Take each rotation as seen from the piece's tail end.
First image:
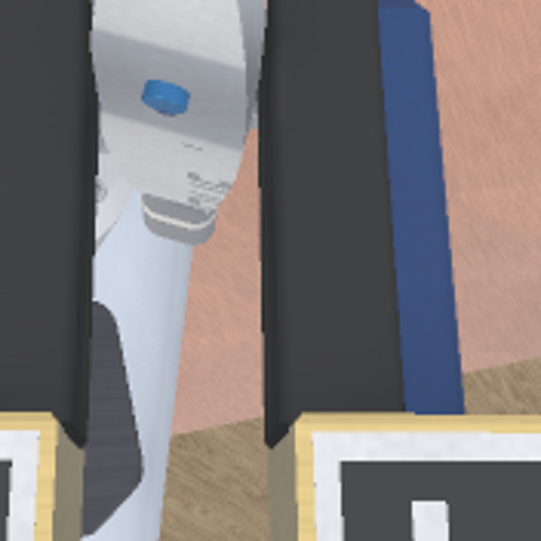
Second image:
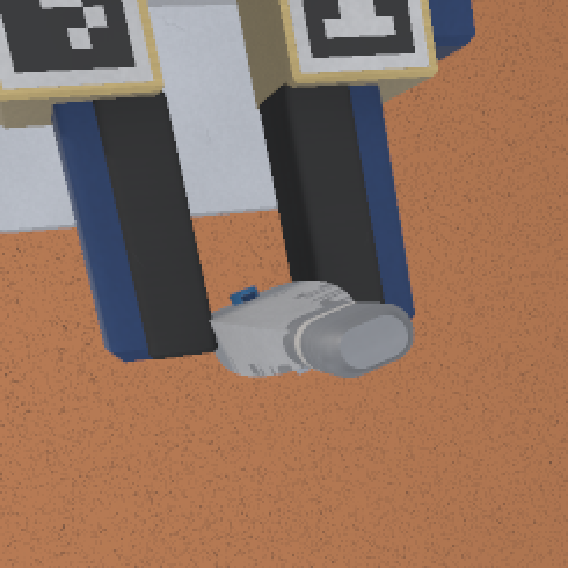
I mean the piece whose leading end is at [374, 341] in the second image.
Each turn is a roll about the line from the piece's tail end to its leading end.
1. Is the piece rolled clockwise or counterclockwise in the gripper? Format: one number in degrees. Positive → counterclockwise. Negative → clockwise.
-15
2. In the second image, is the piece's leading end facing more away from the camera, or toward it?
Toward
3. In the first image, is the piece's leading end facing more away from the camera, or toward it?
Away
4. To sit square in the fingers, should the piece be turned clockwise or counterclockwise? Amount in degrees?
15 degrees counterclockwise
